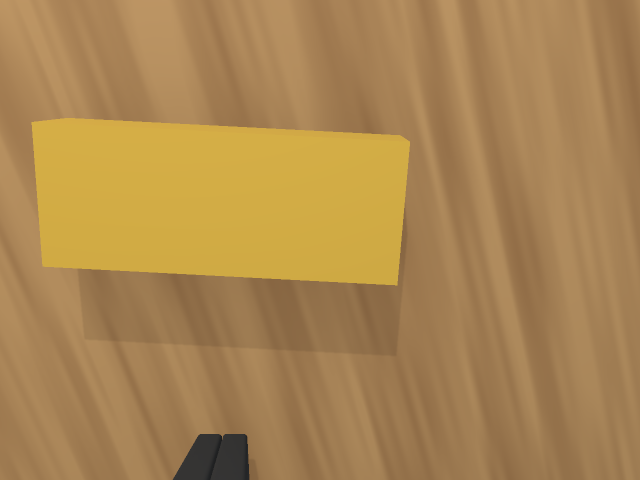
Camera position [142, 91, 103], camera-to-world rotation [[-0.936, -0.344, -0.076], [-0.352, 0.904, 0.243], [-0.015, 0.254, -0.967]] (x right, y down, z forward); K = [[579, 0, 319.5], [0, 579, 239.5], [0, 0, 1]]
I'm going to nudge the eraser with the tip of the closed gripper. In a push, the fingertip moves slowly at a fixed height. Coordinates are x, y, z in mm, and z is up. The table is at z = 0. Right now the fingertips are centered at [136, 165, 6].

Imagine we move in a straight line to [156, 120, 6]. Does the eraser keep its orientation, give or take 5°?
No

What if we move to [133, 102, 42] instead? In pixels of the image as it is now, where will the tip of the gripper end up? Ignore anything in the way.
[376, 215]
